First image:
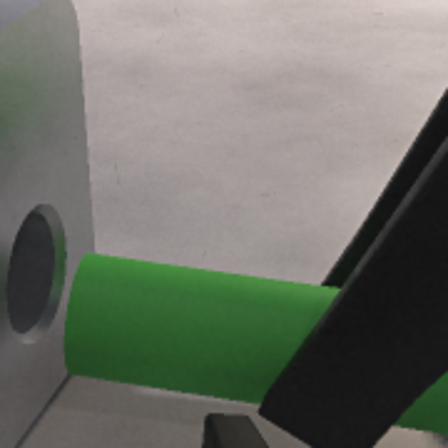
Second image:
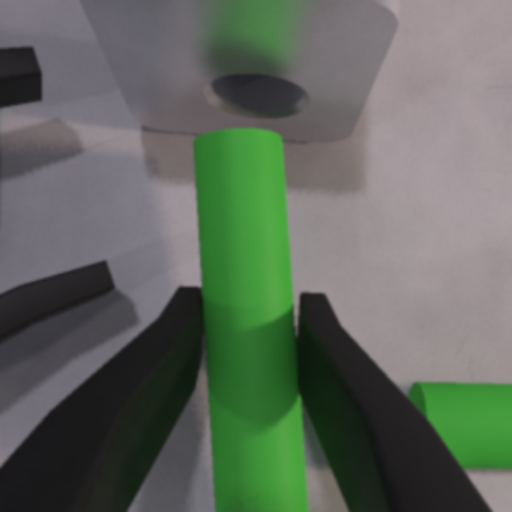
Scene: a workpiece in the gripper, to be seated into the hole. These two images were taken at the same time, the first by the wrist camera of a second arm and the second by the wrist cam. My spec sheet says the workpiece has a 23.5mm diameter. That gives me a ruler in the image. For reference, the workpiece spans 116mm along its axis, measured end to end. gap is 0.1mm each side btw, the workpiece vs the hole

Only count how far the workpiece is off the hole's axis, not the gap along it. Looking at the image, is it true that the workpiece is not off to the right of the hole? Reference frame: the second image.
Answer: Yes
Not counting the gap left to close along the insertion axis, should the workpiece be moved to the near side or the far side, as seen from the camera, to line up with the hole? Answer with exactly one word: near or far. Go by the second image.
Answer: near
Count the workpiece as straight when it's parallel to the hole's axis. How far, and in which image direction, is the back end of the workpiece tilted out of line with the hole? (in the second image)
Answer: 7° to the right
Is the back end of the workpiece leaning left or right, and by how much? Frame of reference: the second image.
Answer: Right, 7°
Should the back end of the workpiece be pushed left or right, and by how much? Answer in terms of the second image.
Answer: Left, 7°
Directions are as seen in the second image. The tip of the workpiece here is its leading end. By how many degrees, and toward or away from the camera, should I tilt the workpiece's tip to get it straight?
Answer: 4 degrees, away from the camera.
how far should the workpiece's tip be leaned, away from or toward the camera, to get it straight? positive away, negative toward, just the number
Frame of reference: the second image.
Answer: +4°
